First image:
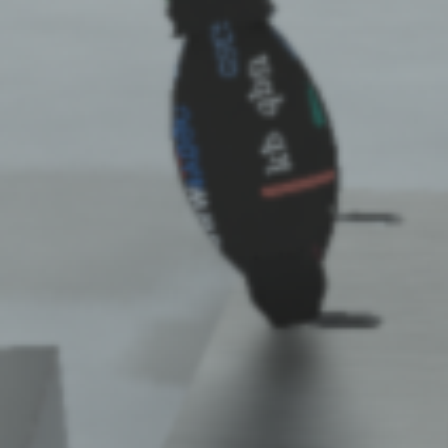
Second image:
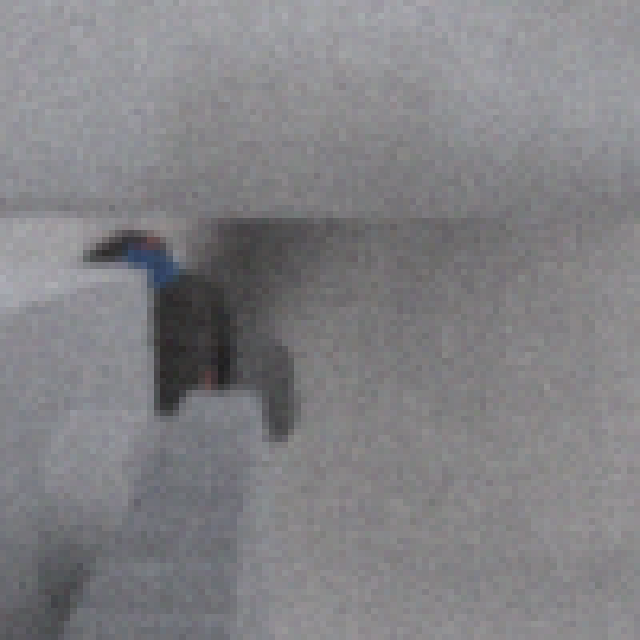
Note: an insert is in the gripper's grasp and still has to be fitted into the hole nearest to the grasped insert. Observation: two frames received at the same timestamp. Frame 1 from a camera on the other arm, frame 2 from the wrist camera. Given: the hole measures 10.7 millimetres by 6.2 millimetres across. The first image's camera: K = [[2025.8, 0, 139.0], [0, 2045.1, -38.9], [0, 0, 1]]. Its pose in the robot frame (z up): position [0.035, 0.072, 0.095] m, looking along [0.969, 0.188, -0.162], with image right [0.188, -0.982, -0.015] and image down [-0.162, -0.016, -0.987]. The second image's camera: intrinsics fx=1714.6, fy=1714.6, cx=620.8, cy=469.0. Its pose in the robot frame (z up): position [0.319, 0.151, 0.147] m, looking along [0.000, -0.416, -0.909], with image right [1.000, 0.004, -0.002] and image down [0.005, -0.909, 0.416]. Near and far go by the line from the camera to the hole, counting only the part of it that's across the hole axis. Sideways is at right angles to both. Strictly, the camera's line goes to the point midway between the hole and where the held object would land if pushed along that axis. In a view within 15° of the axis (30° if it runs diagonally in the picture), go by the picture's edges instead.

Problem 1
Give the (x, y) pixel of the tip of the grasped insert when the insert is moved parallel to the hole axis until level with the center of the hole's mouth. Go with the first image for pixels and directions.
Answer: (296, 328)
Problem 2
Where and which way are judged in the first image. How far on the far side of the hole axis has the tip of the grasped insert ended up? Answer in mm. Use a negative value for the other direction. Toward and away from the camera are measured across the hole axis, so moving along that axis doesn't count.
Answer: -3.3
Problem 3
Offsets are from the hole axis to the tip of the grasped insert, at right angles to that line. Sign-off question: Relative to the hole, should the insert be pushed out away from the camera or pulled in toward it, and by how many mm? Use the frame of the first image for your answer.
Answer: Out away from the camera, 3.3 mm
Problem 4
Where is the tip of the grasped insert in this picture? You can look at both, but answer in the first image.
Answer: (296, 321)
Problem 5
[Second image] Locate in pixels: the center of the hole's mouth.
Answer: (260, 390)
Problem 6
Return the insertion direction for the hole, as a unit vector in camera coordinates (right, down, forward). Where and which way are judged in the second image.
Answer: [0.00, -0.42, 0.91]
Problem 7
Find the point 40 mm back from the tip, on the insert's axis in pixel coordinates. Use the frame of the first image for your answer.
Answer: (223, 19)
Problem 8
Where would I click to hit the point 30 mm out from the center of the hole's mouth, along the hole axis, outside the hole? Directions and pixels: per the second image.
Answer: (180, 545)
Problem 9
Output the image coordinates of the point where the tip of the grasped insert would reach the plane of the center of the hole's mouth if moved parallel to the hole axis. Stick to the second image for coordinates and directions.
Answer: (211, 331)
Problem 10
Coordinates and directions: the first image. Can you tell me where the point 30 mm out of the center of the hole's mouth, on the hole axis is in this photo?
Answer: (341, 92)
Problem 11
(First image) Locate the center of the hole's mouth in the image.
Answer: (341, 320)
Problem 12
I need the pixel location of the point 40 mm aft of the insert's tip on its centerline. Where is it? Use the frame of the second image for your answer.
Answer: (59, 411)
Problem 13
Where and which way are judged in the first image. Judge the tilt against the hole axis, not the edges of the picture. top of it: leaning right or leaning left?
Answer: left
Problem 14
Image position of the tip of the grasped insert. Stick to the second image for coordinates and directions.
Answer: (208, 334)
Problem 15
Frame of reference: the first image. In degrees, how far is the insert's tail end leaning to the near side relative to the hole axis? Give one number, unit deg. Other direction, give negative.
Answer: -1
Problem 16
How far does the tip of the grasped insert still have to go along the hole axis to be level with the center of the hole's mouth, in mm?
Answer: 0.9 mm
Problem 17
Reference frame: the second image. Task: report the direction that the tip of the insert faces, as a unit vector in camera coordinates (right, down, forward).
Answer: [0.00, -0.20, 0.98]
